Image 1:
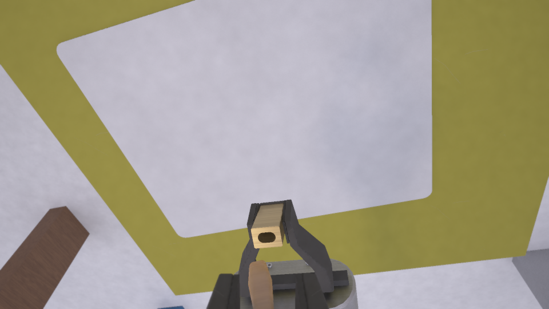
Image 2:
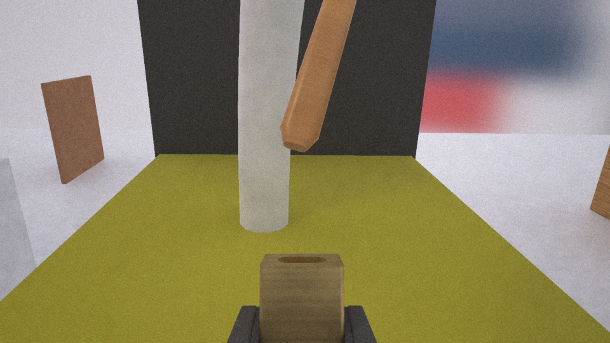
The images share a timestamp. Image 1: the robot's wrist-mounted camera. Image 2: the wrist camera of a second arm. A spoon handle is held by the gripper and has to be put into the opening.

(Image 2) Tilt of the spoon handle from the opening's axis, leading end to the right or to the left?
left
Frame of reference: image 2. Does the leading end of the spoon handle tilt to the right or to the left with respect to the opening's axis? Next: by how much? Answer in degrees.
left, 15°
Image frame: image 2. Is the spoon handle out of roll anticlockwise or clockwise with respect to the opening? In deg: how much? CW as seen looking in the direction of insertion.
anticlockwise, 3°
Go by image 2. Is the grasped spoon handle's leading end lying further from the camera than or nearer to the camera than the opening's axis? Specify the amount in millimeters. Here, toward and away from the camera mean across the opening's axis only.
nearer, 2.3 mm
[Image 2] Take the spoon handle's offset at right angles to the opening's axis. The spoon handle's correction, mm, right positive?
1.6 mm
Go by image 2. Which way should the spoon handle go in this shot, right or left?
It should go right.
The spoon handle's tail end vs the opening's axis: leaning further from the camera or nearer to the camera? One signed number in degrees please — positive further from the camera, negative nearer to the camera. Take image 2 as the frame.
25
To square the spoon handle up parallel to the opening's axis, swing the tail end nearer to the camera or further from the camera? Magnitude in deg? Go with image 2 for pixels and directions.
nearer, 25°
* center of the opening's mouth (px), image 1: (266, 237)
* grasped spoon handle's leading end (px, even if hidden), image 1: (257, 265)
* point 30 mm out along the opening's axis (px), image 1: (258, 264)
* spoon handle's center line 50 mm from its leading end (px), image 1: (259, 280)
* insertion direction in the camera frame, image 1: [0.13, -0.25, 0.96]
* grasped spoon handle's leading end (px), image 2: (295, 146)
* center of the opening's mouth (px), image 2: (301, 259)
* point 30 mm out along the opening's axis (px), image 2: (301, 132)
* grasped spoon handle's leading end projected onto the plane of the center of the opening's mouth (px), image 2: (294, 261)
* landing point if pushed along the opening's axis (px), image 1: (264, 240)
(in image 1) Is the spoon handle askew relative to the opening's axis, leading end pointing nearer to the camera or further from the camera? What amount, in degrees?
further, 29°
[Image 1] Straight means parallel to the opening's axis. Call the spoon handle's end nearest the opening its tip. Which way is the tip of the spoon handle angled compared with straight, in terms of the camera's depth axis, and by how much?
Away from the camera, 29°
